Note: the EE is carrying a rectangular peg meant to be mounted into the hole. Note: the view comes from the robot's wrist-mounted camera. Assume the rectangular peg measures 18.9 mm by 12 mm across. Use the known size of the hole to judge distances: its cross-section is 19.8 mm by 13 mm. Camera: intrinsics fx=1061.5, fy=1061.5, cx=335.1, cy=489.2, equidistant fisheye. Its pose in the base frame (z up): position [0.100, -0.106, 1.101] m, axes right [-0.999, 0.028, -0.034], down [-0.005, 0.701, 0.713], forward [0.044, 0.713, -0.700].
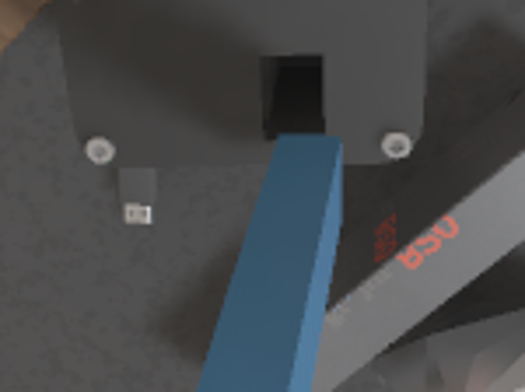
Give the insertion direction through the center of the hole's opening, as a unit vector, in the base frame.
[0.00, 0.00, -1.00]
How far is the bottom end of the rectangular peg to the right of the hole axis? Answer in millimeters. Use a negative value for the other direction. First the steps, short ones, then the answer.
Tip at (311, 178), hole at (292, 98)
Gap along the axis ≈ 18.3 mm
Pushed straight in, it lands at (315, 137)
Its miss has a component of 28.1 px to the right
Scale that way ≈ 4.8 px/mm
Offset = 28.1 / 4.8 = 5.9 mm
=> 5.9
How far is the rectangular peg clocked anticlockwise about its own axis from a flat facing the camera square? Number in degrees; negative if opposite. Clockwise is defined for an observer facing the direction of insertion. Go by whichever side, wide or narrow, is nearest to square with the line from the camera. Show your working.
Across its tip, its midline runs from (280, 177) to (341, 179)
Square to the camera, that would run from (281, 171) to (340, 185)
So it's rolled about 13° anticlockwise
=> 13
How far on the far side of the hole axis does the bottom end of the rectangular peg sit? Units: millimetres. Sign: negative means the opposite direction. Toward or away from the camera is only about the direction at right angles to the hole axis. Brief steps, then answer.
Tip at (311, 178), hole at (292, 98)
Gap along the axis ≈ 18.3 mm
Pushed straight in, it lands at (315, 137)
Its miss has a component of 35.4 px further from the camera
Scale that way ≈ 4.24 px/mm
Offset = 35.4 / 4.24 = 8.3 mm
=> 8.3
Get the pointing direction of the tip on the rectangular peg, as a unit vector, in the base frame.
[-0.06, 0.04, -1.00]
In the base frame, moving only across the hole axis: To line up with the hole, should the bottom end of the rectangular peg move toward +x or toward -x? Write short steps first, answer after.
Move to the right ≈ -5.9 mm, along [-0.99, 0.17, 0.00]
Move further from the camera ≈ -8.4 mm, along [0.17, 0.99, 0.00]
x: -5.9 × -0.99 + -8.4 × 0.17 = 4.4 mm
=> +x
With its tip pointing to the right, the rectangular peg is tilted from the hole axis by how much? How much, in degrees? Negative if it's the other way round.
4
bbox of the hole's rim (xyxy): [258, 54, 325, 140]
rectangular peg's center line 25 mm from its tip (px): (295, 240)
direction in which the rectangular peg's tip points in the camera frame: [0.09, -0.68, 0.72]
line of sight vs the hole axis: 25°
